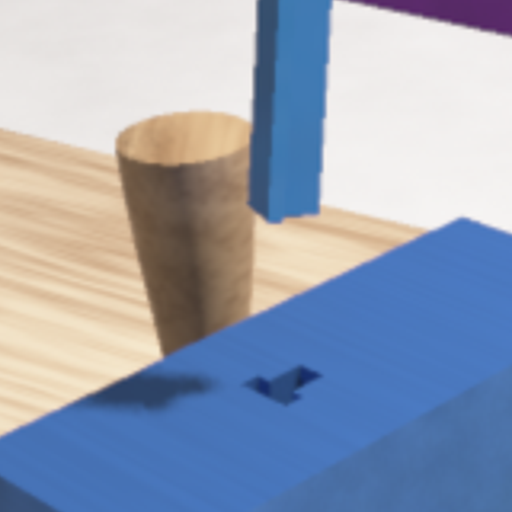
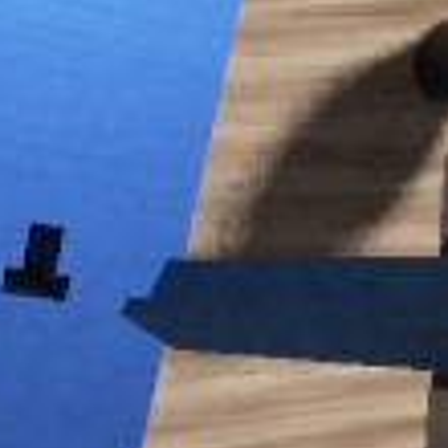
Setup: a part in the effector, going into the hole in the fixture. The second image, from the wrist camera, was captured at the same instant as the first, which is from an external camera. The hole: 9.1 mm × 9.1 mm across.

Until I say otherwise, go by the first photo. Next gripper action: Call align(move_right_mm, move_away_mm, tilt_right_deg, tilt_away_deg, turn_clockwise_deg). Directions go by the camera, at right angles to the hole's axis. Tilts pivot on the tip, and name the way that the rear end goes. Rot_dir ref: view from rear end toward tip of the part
align(-1.5, 1.5, -7, -6, -22)
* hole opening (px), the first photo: (287, 382)
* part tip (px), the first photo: (286, 213)
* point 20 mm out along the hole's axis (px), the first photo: (277, 250)
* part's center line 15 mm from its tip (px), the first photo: (292, 102)
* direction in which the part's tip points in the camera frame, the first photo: [-0.06, 0.95, 0.30]
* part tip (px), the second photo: (162, 299)
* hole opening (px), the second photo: (40, 261)
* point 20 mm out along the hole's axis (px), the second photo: (119, 289)
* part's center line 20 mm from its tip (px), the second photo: (273, 303)
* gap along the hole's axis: 26 mm
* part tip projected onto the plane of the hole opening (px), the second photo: (56, 262)
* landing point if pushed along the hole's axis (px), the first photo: (299, 387)
